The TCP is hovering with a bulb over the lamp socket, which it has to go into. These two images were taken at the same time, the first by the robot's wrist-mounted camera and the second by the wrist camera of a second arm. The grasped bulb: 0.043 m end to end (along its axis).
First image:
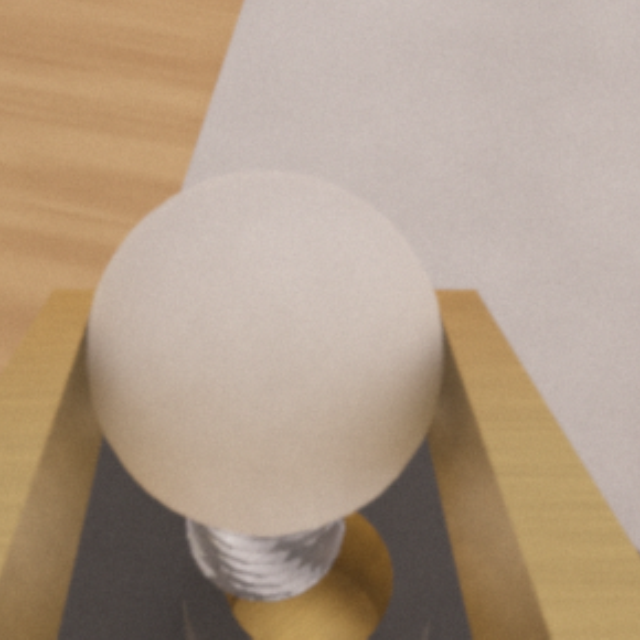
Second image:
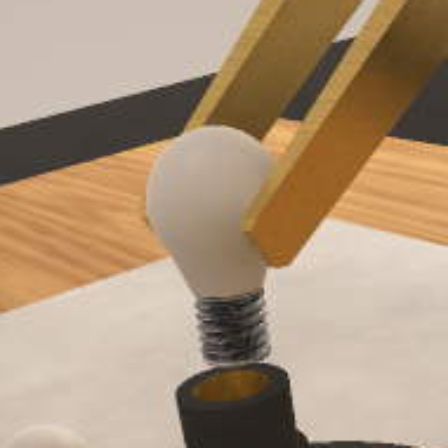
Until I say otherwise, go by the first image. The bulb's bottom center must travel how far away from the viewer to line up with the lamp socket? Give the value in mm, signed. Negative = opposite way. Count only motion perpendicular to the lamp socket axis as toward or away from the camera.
-0.6

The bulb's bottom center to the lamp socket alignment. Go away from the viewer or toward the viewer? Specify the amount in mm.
Toward, 0.6 mm

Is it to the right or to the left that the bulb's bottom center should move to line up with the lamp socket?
Right

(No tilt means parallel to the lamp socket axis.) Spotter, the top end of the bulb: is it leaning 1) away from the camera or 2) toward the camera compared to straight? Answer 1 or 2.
2

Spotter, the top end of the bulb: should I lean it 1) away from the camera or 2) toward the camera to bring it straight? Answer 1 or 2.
1

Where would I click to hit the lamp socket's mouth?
(308, 574)

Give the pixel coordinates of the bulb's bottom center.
(264, 528)

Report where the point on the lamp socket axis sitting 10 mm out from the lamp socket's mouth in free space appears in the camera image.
(311, 521)

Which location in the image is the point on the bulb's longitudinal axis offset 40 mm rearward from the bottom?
(265, 267)

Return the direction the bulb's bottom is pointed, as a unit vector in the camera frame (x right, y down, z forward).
[0.00, 0.66, 0.75]

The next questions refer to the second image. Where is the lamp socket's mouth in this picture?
(231, 385)

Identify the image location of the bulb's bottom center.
(236, 356)

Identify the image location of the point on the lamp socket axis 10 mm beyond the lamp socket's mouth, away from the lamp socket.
(223, 338)

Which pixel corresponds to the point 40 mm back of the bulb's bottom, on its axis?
(208, 142)

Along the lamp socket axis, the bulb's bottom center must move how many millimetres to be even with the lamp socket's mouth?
7.3 mm

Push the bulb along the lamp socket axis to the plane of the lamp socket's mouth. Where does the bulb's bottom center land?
(242, 390)

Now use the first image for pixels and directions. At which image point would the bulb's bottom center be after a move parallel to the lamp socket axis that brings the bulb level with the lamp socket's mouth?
(264, 566)
